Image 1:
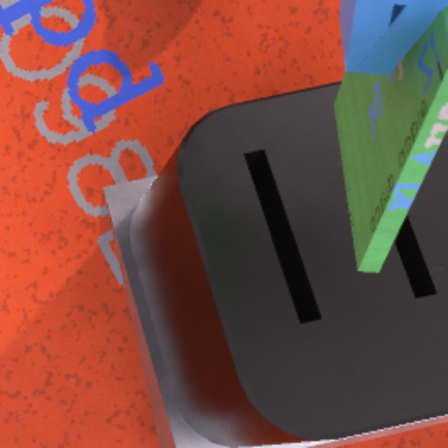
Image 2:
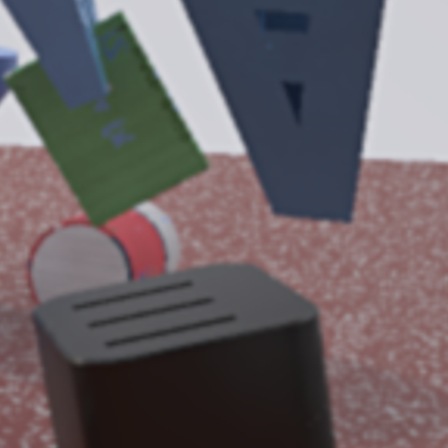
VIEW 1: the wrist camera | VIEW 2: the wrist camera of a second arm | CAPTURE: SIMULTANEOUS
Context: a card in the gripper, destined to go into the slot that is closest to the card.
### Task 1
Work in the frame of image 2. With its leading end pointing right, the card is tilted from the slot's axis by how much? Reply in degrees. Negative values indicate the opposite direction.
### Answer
21

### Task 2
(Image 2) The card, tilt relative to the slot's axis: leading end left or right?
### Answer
right

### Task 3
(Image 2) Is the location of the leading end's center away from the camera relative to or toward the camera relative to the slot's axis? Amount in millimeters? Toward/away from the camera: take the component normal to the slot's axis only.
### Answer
0.1 mm away

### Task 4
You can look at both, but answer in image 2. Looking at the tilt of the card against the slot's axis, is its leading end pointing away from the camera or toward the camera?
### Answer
away

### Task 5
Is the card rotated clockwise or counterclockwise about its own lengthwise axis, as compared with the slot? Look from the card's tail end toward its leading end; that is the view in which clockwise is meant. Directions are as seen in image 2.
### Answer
clockwise

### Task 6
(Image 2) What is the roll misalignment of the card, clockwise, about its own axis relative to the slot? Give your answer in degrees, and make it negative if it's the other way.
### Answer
19

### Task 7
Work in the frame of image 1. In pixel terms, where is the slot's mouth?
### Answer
(281,234)

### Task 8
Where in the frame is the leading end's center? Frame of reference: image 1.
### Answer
(354,184)

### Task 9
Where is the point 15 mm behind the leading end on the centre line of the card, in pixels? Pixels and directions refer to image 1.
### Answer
(389,94)

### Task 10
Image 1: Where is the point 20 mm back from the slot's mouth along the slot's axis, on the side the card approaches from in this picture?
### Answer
(335,194)

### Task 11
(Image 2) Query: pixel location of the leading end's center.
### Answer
(152,197)

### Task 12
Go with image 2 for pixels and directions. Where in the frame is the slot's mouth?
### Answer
(171,331)

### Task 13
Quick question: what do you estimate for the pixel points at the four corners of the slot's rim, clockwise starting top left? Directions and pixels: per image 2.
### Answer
(104,343), (233,315), (237,319), (107,346)

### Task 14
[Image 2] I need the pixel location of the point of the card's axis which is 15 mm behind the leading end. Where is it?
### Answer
(110,126)

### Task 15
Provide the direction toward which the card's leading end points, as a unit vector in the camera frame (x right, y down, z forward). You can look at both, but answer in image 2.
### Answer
[0.50, 0.78, 0.37]

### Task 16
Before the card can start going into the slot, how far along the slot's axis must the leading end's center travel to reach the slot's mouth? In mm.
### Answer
25.2 mm

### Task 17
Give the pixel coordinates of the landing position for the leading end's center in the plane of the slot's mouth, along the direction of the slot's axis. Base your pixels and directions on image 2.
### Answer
(172,330)

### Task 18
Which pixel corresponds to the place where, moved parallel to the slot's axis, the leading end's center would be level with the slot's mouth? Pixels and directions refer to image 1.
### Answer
(283,236)

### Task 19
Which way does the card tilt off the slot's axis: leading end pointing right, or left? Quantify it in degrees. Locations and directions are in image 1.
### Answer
5 degrees right

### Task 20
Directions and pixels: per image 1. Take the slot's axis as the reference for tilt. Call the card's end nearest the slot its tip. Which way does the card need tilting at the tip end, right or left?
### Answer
Left

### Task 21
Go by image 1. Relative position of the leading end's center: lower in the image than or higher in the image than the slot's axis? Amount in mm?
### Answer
0.3 mm lower
